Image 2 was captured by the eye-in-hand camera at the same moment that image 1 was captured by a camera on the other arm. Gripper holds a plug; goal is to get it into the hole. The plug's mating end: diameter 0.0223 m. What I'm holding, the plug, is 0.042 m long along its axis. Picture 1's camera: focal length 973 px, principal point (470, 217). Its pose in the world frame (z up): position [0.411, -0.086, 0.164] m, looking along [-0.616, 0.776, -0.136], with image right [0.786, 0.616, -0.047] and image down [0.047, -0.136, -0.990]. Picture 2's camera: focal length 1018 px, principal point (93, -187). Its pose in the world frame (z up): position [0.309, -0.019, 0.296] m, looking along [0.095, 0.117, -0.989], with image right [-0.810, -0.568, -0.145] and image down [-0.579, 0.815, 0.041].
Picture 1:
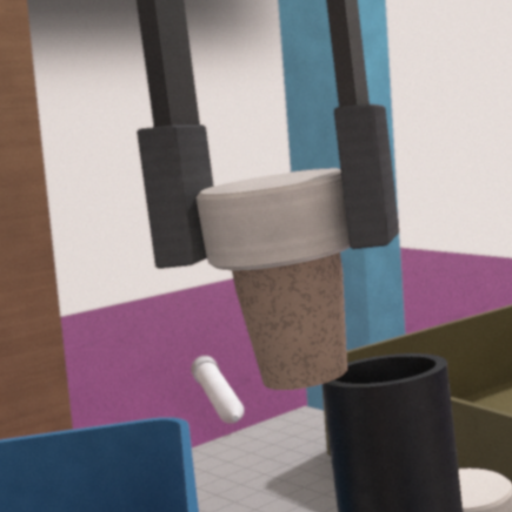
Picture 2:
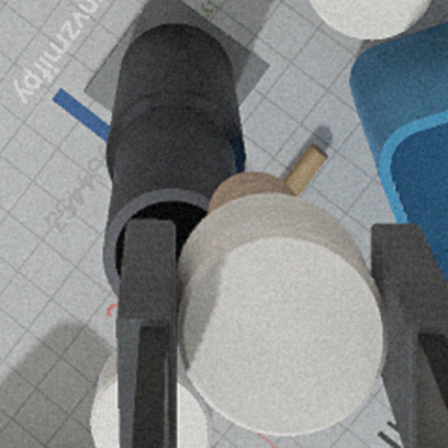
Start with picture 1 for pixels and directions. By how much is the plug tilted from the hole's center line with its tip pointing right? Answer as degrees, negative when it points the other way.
+2

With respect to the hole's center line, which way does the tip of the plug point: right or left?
right

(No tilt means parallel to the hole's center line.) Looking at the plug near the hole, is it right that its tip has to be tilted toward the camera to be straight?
Yes

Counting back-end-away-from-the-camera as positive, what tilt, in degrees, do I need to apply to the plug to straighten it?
3 degrees

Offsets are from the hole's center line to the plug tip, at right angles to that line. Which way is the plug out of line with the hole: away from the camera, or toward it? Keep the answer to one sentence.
It is out of line toward the camera.

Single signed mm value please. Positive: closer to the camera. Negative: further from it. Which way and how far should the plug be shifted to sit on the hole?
-6.6

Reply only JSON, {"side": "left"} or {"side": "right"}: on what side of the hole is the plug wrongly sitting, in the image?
{"side": "left"}

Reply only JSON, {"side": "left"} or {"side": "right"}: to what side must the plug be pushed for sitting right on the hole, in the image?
{"side": "right"}
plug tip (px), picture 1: (305, 375)
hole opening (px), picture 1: (384, 369)
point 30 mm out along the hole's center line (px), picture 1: (368, 236)
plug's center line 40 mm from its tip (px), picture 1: (274, 190)
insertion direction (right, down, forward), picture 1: [0.11, 0.99, 0.09]
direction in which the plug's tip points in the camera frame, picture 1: [0.13, 0.98, 0.15]
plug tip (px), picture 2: (254, 217)
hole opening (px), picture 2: (174, 258)
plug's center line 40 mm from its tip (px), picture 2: (281, 328)
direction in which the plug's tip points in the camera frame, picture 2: [0.06, -0.02, 1.00]
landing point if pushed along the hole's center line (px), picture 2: (253, 211)
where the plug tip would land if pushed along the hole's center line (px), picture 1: (307, 387)
